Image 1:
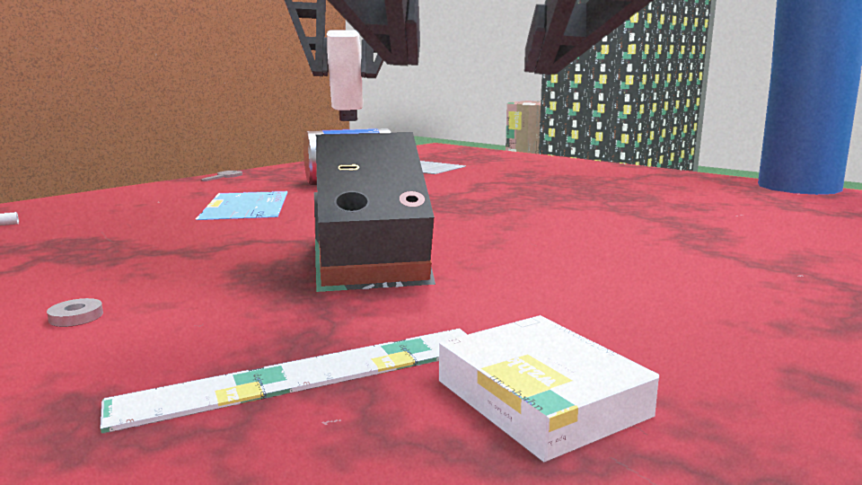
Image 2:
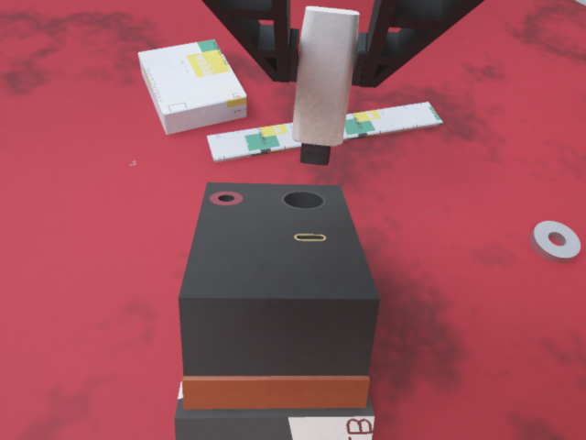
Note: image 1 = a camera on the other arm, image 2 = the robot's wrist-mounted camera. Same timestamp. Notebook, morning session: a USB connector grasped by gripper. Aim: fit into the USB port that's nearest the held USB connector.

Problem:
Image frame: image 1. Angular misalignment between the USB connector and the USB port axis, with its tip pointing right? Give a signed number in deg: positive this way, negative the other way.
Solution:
2
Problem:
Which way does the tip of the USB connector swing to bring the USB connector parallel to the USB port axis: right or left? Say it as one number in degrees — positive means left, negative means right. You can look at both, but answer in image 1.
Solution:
2
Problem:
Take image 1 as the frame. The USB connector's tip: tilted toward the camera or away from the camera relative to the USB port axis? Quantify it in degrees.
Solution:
Toward, 3 deg
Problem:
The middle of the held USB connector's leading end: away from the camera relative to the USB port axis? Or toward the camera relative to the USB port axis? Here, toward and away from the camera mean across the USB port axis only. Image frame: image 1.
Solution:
Away
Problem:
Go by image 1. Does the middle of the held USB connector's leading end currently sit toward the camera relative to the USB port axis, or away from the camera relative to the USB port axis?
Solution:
Away
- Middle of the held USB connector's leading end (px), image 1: [348, 120]
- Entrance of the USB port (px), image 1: [348, 167]
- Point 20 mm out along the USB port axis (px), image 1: [347, 131]
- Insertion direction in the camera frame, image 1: [-0.06, 0.76, 0.65]
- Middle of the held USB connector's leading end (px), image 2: [314, 163]
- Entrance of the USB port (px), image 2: [310, 237]
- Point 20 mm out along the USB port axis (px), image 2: [314, 177]
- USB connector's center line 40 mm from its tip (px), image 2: [332, 11]
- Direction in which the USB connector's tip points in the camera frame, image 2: [-0.09, 0.86, 0.50]
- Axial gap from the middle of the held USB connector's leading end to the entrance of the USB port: 0.0249 m
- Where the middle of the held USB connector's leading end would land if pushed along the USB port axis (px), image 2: [308, 239]
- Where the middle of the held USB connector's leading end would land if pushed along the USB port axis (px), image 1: [349, 165]
